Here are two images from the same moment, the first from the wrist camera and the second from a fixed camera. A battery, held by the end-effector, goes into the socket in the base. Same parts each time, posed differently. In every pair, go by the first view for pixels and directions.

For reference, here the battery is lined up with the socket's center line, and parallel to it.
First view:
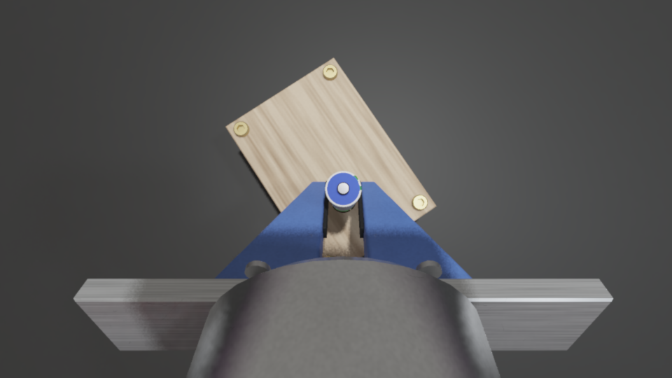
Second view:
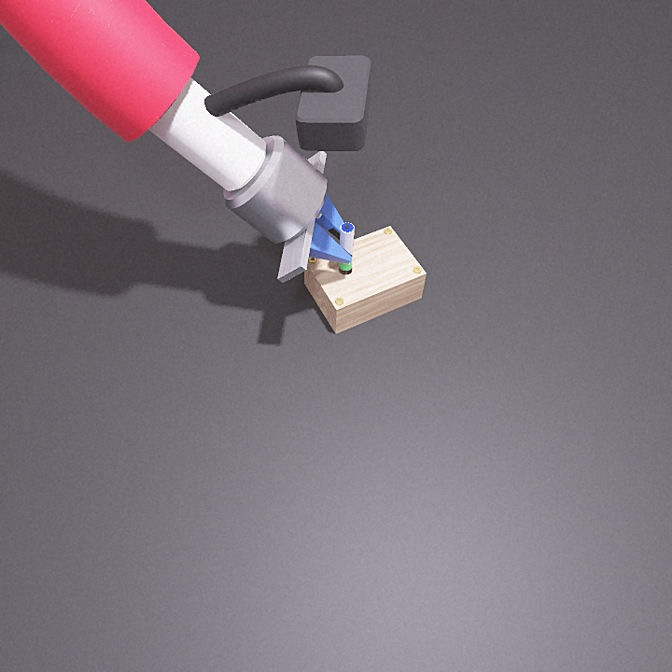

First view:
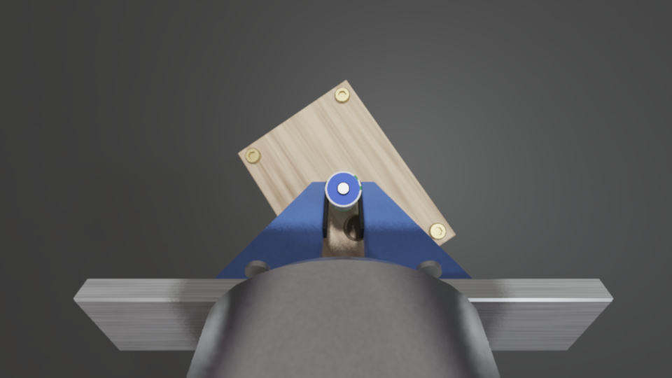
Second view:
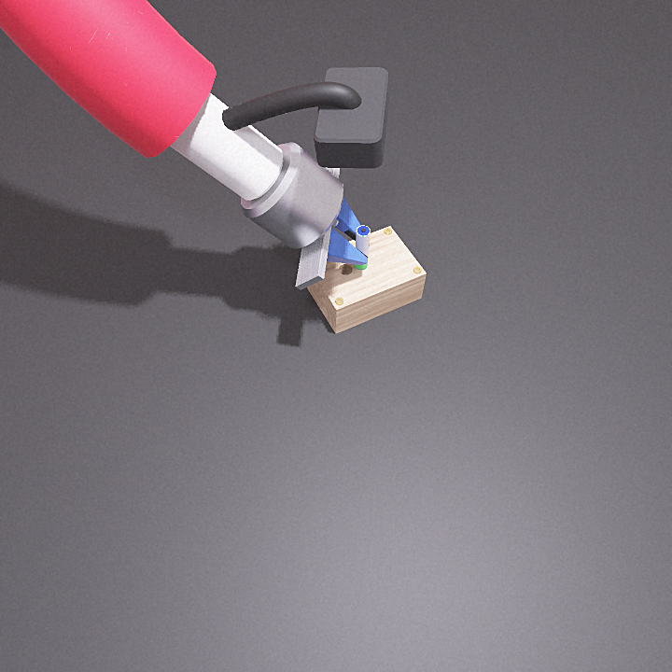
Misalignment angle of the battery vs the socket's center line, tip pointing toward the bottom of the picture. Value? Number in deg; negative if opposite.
0

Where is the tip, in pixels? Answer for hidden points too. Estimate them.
(343, 199)

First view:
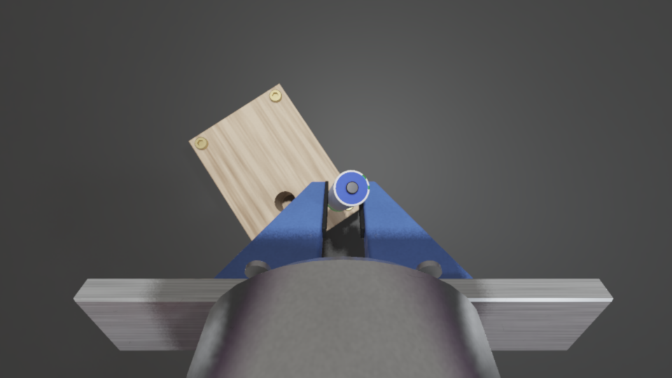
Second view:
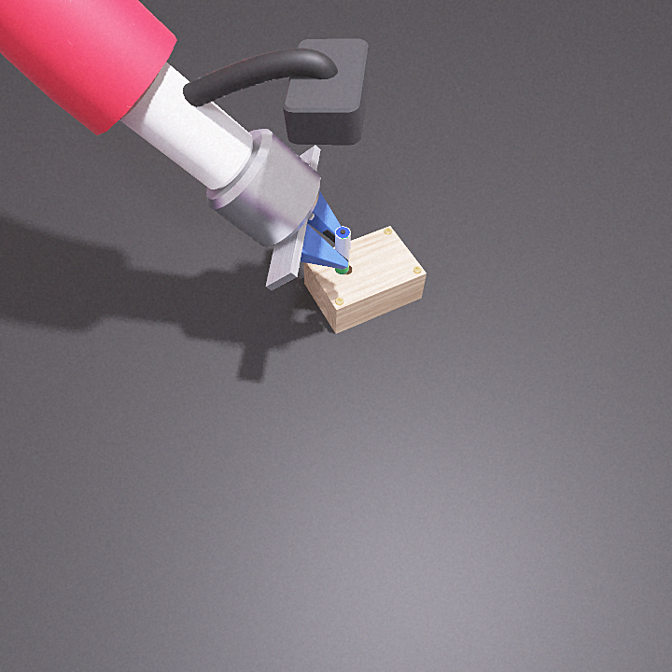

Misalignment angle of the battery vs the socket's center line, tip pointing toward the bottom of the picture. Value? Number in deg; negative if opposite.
0

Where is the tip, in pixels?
(338, 199)
